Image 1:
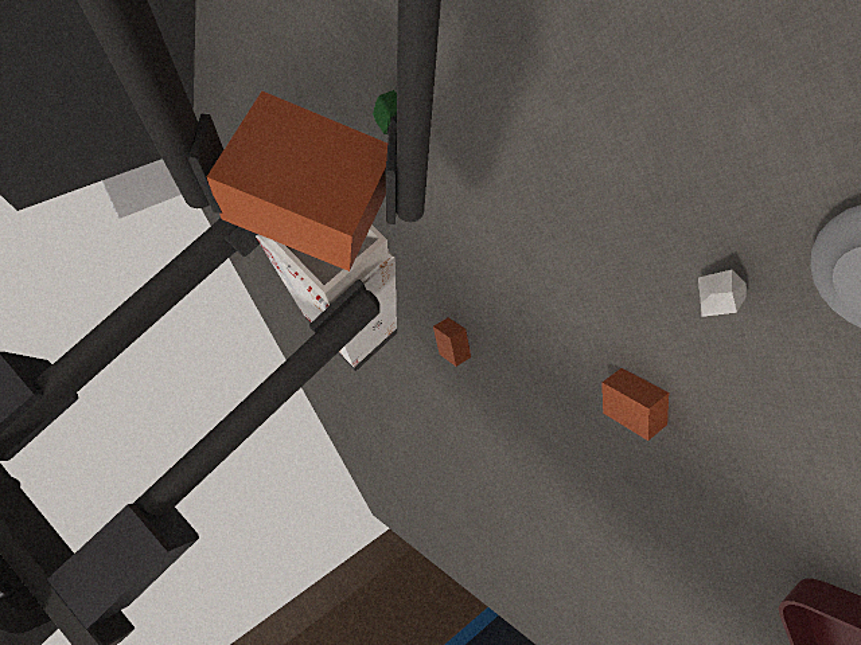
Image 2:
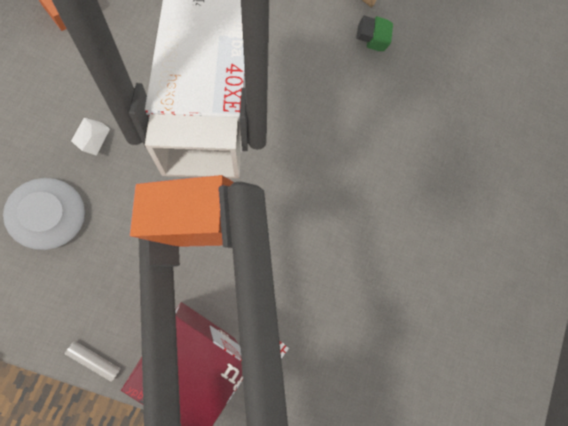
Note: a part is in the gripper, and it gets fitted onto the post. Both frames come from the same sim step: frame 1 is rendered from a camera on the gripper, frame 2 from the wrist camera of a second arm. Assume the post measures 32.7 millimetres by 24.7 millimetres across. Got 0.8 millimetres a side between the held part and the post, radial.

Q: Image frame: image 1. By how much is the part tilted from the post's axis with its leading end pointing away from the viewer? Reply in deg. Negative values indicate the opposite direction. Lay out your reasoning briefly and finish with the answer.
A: Leading end at (308, 204)
10 mm back along its center line: (306, 183)
If it were straight, that would be at (302, 186)
The difference has a component of 1.8 px away from the viewer
At about 3.47 px/mm, that's 1.8 / 3.47 = 0.5 mm
Its tail end leans asin(0.5 / 10) = 3° that way, so its leading end points toward the viewer
Final answer: -3

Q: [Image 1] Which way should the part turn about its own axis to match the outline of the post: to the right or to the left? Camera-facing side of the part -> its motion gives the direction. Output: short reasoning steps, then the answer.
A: Across its leading end, its midline runs from (246, 178) to (369, 229)
Matched to the post, that would run from (264, 160) to (353, 249)
So it's rolled about 25° to the right
Final answer: Left

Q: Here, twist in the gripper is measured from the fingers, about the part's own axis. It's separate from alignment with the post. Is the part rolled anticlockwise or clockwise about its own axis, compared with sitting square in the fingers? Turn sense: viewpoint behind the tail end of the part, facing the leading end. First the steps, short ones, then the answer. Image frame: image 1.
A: Across its leading end, its midline runs from (246, 178) to (369, 229)
Square in the fingers, that would run from (240, 195) to (374, 212)
So it's rolled about 18° clockwise
Final answer: Clockwise

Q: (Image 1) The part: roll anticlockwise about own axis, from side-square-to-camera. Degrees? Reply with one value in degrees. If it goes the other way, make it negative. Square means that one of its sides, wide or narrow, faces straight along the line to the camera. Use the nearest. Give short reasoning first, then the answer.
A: Across its leading end, its midline runs from (246, 178) to (369, 229)
Square to the camera, that would run from (239, 205) to (374, 202)
So it's rolled about 28° clockwise
Final answer: -28

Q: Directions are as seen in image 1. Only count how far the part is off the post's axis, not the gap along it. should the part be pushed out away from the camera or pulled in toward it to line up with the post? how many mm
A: pulled in toward the camera, 2.6 mm
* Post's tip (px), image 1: (319, 228)
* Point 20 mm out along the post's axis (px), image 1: (308, 196)
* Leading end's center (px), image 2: (200, 190)
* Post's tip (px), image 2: (196, 163)
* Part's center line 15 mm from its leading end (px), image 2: (197, 228)
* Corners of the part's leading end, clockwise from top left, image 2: (135, 183), (222, 174), (259, 196), (183, 202)
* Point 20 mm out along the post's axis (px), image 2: (191, 210)
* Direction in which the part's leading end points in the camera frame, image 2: [0.03, -0.98, 0.21]
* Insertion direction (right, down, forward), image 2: [0.01, -0.94, 0.35]
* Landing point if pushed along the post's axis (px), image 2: (202, 163)
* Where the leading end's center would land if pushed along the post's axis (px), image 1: (314, 221)
